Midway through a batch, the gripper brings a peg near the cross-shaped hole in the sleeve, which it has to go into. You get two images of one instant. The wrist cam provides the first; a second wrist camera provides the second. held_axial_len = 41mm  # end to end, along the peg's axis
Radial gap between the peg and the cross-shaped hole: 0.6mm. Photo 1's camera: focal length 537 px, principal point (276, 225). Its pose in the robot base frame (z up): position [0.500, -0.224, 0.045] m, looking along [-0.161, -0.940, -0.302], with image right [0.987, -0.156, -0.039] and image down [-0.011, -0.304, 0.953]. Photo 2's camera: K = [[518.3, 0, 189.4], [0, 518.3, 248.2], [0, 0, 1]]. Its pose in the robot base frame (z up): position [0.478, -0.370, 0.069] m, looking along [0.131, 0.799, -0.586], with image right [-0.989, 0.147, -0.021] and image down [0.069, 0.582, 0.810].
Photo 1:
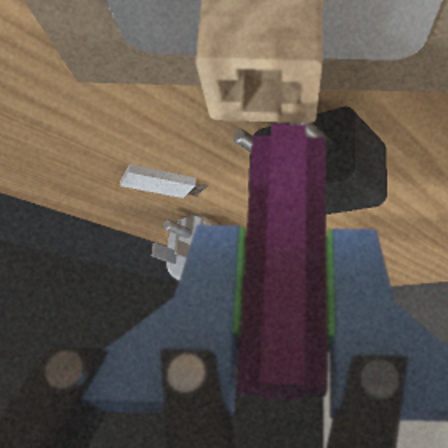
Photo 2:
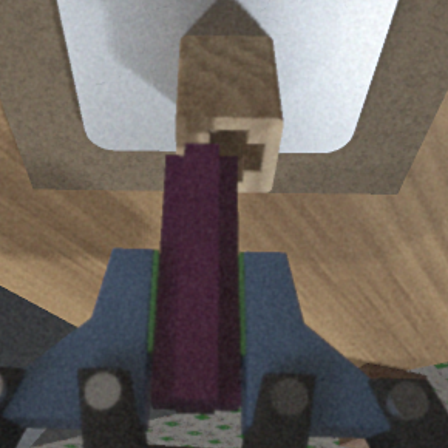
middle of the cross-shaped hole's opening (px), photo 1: (260, 93)
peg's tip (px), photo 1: (288, 146)
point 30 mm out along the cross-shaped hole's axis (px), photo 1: (251, 268)
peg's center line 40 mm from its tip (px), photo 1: (282, 385)
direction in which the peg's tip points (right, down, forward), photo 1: [0.03, -0.89, 0.45]
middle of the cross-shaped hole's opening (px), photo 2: (226, 157)
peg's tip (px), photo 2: (201, 165)
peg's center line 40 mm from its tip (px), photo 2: (195, 400)
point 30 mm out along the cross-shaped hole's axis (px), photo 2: (230, 293)
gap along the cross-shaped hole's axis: 7.1 mm
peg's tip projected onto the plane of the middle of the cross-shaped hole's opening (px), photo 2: (201, 137)
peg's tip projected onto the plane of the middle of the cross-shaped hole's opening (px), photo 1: (289, 109)
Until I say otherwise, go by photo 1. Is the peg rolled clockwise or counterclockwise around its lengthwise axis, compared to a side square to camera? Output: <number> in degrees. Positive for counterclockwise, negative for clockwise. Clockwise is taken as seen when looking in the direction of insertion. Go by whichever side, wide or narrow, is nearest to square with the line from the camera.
0.0
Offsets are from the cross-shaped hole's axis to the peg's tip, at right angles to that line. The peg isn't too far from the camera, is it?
Yes, it is.
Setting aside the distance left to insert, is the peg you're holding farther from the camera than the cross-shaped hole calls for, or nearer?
Farther
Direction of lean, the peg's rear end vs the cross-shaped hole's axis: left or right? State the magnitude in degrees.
right, 0.2°
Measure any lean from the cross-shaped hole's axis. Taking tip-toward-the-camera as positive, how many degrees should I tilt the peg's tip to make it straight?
9.2 degrees
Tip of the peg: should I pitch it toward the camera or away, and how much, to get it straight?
Toward, 9.2°
